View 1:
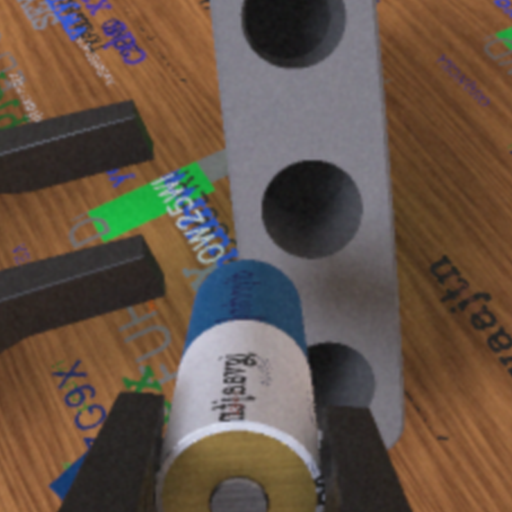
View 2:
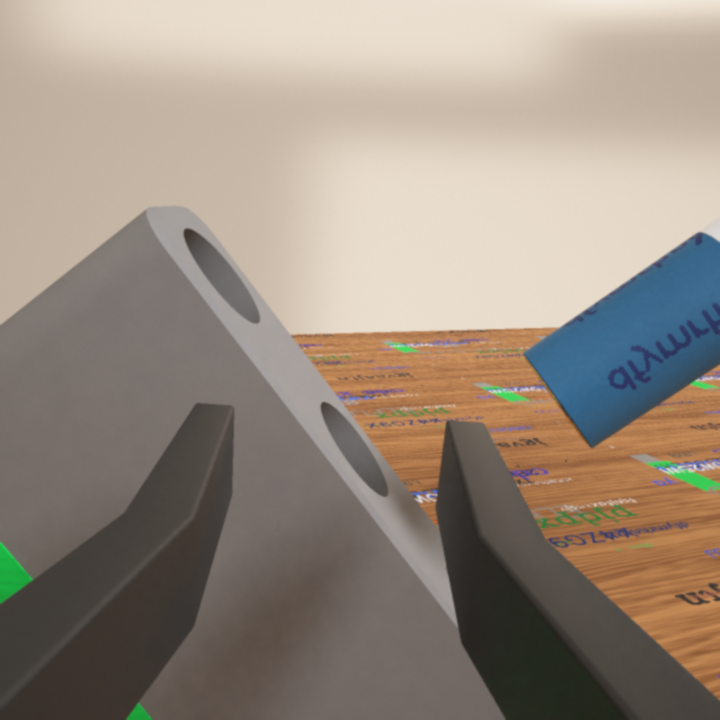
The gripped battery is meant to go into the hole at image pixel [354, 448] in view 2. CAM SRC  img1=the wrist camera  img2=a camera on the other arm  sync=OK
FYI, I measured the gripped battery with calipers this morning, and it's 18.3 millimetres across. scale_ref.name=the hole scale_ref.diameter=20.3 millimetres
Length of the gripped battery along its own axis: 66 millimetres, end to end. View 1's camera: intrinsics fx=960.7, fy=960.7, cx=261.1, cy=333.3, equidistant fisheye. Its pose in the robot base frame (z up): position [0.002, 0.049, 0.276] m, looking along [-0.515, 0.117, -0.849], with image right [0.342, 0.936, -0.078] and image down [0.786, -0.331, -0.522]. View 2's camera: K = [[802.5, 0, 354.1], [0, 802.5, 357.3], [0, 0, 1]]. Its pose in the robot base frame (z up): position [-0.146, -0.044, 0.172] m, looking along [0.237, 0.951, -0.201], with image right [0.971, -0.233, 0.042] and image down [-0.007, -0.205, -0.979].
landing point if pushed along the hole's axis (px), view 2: (383, 516)
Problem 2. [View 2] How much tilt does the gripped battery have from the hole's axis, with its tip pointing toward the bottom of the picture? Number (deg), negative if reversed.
0
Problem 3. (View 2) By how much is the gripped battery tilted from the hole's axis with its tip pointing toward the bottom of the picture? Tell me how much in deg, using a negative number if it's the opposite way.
0
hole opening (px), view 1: (312, 209)
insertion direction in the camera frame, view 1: [0.00, -0.33, 0.94]
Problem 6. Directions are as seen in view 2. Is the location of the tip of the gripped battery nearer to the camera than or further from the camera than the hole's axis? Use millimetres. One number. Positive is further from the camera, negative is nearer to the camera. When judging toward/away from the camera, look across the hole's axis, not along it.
-11
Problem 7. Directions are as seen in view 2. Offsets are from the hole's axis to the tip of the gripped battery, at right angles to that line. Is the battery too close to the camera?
Yes.
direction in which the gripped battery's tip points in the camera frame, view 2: [-0.80, 0.58, 0.16]
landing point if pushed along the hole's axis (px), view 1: (249, 260)
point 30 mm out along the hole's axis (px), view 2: (493, 351)
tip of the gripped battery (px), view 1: (247, 311)
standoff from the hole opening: 33 mm
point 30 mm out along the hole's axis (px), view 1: (321, 246)
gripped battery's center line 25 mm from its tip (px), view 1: (245, 364)
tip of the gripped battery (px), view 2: (555, 401)
